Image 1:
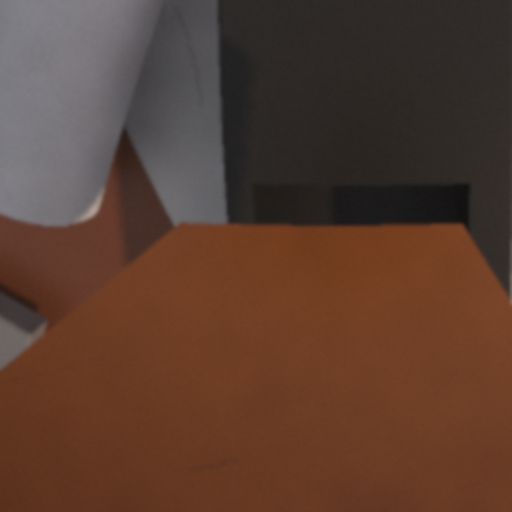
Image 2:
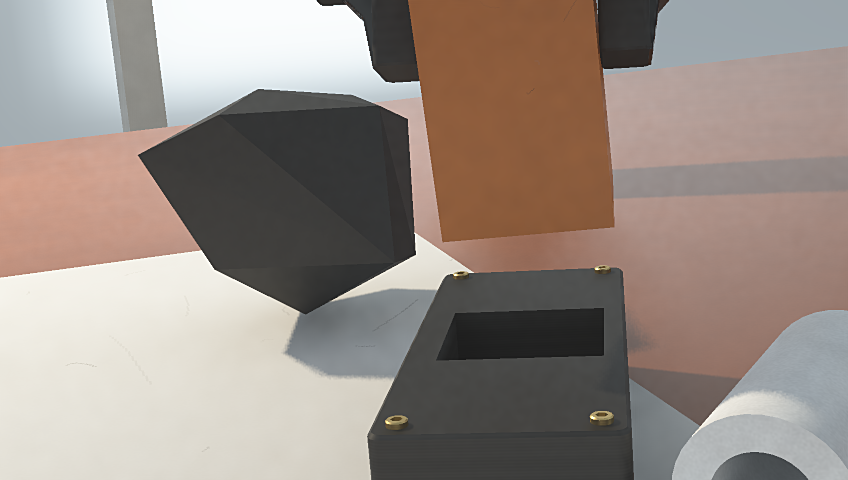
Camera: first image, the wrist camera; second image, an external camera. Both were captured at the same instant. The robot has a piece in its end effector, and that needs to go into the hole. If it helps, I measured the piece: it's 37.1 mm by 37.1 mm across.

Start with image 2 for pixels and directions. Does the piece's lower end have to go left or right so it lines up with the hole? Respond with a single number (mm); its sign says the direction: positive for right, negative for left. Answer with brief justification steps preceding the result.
Tip at x=531, y=207, hole at x=524, y=332
Gap along the axis ≈ 30.7 mm
Pushed straight in, it lands at x=539, y=336
Its miss has a component of 15.1 px right
Scale that way ≈ 4.26 px/mm
Offset = 15.1 / 4.26 = 3.5 mm
Final answer: -3.5
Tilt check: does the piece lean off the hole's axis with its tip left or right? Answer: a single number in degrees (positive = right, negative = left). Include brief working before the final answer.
Tip at x=531, y=207
30 mm back along its center line: x=517, y=79
If it were straight, that would be at x=524, y=76
The difference has a component of 7.3 px left
At about 4.52 px/mm, that's 7.3 / 4.52 = 1.6 mm
Its back end leans asin(1.6 / 30) = 3° that way, so its tip points right
Final answer: +3
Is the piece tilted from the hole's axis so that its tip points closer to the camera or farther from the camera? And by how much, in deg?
Farther, 6 deg
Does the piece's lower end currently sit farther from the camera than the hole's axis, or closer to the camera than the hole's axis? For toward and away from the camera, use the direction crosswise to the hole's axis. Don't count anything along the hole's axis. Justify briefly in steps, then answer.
Image 2: tip at x=531, y=207, hole at x=524, y=332
Image 1: tip at x=323, y=355, hole at x=362, y=284
Let g be the gap along the axis, d the offset away from image 2's camera, and s the offset to the right in image 2
s ≈ 3.6 mm
In image 2 it looks 28.3 mm out along the axis: 0.96 g + 0.3 d = 28.3
In image 1 it looks 10.5 mm out along the axis: 0.42 g + 0.89 d + 0.18 s = 10.5
Solving: g = 30.5 mm, d = -3.3 mm
Final answer: Closer
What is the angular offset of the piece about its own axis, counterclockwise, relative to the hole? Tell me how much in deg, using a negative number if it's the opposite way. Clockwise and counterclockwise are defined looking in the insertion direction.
0
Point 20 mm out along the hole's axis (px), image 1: x=356, y=337
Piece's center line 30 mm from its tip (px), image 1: x=307, y=473
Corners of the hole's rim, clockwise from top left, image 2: x=455, y=313, x=604, y=307, x=603, y=355, x=435, y=360
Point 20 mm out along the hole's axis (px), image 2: x=519, y=250
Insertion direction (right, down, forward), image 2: [0.08, 0.97, 0.22]
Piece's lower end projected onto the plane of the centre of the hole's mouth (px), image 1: x=340, y=269
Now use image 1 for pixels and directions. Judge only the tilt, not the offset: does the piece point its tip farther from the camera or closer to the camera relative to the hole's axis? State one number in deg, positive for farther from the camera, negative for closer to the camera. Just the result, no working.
+7
